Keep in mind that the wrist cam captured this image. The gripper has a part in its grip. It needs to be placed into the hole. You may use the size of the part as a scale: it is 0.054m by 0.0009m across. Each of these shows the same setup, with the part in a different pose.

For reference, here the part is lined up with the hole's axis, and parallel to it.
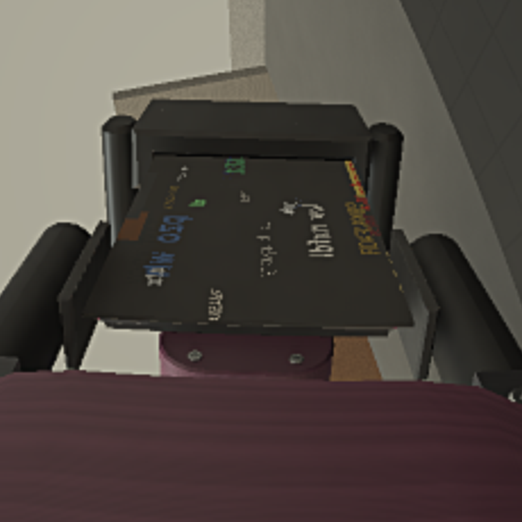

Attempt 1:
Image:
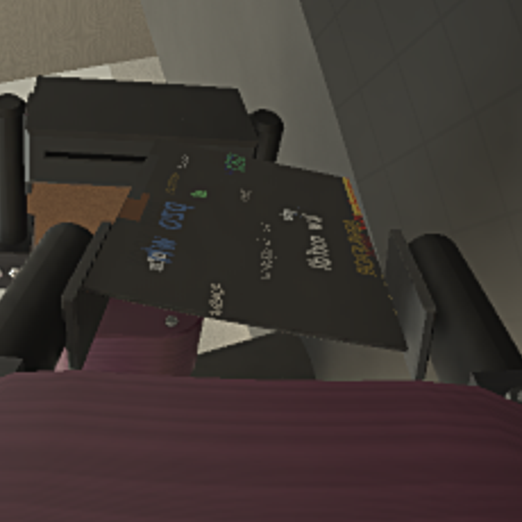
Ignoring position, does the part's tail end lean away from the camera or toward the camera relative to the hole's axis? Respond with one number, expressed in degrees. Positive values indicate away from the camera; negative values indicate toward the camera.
-14
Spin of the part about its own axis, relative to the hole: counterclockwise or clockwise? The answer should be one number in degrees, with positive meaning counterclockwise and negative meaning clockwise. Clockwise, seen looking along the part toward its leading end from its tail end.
-4
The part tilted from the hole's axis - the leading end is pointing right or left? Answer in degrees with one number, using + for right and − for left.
9
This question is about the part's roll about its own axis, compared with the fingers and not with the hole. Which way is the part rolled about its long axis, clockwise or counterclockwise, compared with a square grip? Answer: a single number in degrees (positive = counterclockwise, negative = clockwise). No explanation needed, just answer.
-11
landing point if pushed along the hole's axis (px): (247, 144)
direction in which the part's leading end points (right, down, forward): [0.00, -0.29, 0.96]

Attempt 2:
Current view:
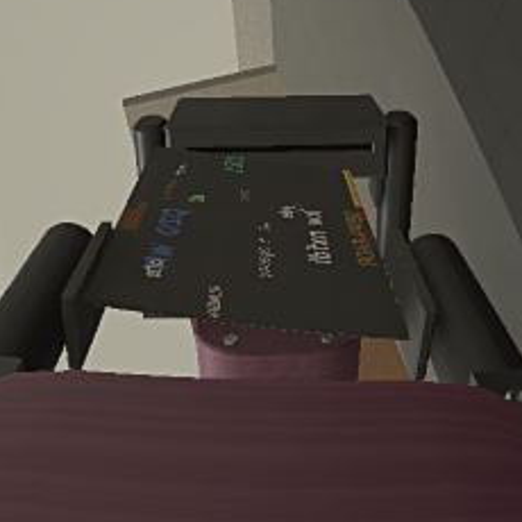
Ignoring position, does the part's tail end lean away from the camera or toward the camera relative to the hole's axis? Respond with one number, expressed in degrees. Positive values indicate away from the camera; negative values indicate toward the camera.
0
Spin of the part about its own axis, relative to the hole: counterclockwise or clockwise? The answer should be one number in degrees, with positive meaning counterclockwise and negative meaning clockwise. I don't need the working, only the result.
-9
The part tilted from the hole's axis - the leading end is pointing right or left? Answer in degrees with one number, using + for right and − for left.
0
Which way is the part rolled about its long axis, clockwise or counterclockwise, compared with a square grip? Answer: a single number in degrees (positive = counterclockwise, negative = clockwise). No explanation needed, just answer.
-6
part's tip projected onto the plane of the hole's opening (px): (252, 145)
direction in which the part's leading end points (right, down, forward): [0.00, -0.29, 0.96]

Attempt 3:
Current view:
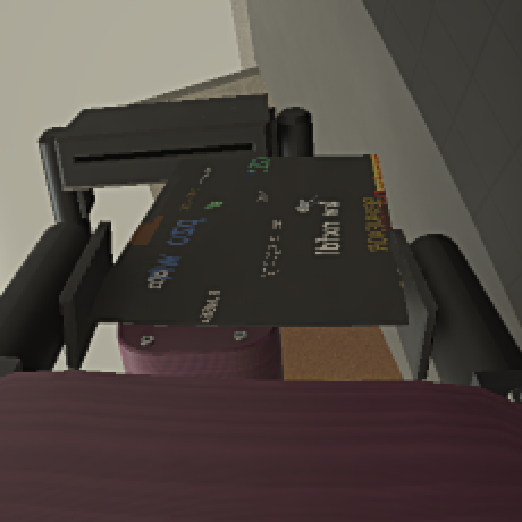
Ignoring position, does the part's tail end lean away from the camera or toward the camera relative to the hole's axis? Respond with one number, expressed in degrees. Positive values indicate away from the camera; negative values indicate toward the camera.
2
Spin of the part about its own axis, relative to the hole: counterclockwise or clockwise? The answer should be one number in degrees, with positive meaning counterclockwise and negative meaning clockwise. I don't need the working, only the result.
-2
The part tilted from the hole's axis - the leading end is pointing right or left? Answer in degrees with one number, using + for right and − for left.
5
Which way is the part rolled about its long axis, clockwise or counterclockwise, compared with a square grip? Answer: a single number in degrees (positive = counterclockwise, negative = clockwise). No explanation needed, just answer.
5
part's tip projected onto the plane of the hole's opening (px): (277, 139)
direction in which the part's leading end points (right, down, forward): [0.10, -0.29, 0.95]
